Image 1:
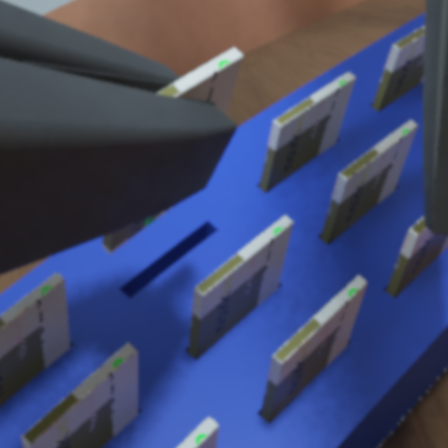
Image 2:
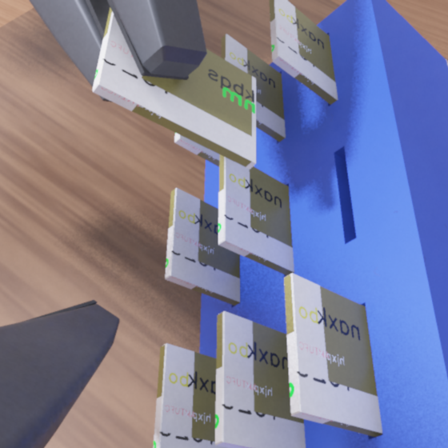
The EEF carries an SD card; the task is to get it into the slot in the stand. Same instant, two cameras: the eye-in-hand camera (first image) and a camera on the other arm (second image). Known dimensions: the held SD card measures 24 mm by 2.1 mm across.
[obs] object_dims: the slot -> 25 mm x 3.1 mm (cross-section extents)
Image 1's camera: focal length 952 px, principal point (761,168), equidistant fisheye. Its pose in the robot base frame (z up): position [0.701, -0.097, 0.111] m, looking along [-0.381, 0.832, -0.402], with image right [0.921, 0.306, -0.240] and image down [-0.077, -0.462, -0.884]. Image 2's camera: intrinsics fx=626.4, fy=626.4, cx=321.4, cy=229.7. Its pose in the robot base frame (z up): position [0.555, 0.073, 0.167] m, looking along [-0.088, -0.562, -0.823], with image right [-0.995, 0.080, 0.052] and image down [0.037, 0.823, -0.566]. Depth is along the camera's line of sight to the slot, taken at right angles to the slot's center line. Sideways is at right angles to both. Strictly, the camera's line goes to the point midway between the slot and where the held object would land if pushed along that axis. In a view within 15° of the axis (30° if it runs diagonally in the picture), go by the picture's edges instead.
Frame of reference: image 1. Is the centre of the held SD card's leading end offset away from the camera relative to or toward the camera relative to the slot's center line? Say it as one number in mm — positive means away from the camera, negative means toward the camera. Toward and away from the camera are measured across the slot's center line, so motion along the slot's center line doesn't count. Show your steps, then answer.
Image 1: leading end at (156,213), slot at (169,258)
Image 2: leading end at (253,121), slot at (344,192)
Let g be the gap along the axis, d the offset away from image 1's camera, and s the offset to the right in image 1
s ≈ -3.1 mm
In image 1 it looks 7.2 mm out along the axis: 0.61 g + 0.79 d + 0.01 s = 7.2
In image 2 it looks 23.3 mm out along the axis: 0.77 g - 0.64 d - 0.05 s = 23.3
Solving: g = 22.9 mm, d = -8.6 mm
Answer: -8.6

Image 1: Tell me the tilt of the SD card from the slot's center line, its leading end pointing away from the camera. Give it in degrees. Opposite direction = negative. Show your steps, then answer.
If it were straight, the SD card would be seen about 40° from end-on
It's seen about 35° from end-on
Its tail end leans 40 - 35 = 5° toward the camera, so its leading end points away from the camera
Answer: 5

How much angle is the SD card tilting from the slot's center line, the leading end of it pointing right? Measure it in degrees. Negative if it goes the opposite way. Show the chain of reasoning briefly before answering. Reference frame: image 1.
Leading end at (156,213)
30 mm back along its center line: (180,93)
If it were straight, that would be at (171,80)
The difference has a component of 10.9 px right
At about 6.52 px/mm, that's 10.9 / 6.52 = 1.7 mm
Its tail end leans asin(1.7 / 30) = 3° that way, so its leading end points left
Answer: -3

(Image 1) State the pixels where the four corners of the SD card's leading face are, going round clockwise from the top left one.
(101,246), (201,174), (209,182), (110,255)

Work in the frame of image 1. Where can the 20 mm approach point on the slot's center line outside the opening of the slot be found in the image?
(176,188)

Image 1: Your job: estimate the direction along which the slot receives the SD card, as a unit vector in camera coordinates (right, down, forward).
[-0.49, 0.67, 0.55]

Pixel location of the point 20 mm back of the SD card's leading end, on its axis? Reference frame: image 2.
(165,73)

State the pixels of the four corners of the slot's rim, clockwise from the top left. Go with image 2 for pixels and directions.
(333,152), (344,145), (356,237), (344,244)

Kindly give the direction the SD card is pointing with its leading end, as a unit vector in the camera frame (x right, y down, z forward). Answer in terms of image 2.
[0.75, 0.34, 0.57]

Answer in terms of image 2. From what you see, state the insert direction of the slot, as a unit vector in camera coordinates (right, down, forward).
[0.68, 0.37, 0.64]

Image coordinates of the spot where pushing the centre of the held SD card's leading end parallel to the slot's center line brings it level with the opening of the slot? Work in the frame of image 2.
(329,170)

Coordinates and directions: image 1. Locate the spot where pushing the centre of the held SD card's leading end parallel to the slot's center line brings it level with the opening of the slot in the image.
(151,293)

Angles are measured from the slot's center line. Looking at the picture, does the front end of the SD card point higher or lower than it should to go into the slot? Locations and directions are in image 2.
higher
